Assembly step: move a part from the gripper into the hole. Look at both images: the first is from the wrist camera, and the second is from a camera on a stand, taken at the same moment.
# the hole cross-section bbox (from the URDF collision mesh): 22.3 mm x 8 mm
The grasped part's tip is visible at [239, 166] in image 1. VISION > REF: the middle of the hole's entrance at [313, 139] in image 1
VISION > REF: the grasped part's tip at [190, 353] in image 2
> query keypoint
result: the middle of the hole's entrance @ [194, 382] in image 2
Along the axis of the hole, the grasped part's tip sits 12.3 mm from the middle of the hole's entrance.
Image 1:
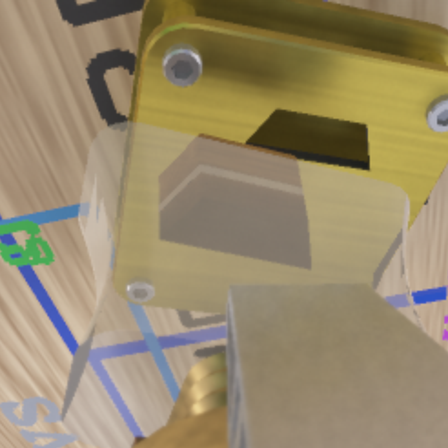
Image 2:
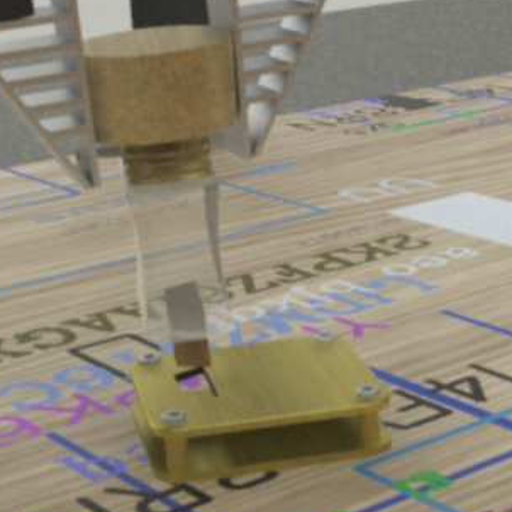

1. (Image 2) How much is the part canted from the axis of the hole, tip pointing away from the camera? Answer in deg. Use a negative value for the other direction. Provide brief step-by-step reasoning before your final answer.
If it were straight, the part would be seen about 70° from end-on
It's seen about 69° from end-on
Its back end leans 70 - 69 = 1° toward the camera, so its tip points away from the camera
Answer: 1
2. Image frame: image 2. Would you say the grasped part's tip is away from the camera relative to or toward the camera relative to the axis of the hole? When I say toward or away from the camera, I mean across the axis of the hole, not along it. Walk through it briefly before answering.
Image 2: tip at [190, 353], hole at [194, 382]
Image 1: tip at [239, 166], hole at [313, 139]
Let g be the gap along the axis, d the offset away from image 2's camera, and s the offset to the right in image 2
s ≈ -0.4 mm
In image 2 it looks 6.7 mm out along the axis: 0.94 g + 0.35 d = 6.7
In image 1 it looks -10.7 mm across the axis (right is positive): 0.81 d - 0.59 s = -10.7
Solving: g = 12.2 mm, d = -13.5 mm
Answer: Toward
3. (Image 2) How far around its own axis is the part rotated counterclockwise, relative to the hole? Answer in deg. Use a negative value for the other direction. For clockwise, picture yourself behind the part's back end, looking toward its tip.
-4
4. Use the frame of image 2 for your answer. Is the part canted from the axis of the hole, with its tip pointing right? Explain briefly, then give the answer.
Tip at [190, 353]
50 mm back along its center line: [163, 141]
If it were straight, that would be at [174, 139]
The difference has a component of 10.6 px left
At about 4.6 px/mm, that's 10.6 / 4.6 = 2.3 mm
Its back end leans asin(2.3 / 50) = 3° that way, so its tip points right
Answer: Yes
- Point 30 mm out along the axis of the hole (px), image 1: [340, 283]
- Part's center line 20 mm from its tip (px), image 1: [250, 265]
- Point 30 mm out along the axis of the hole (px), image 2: [185, 263]
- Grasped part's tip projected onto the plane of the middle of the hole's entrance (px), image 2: [194, 403]
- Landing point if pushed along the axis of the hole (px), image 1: [234, 111]
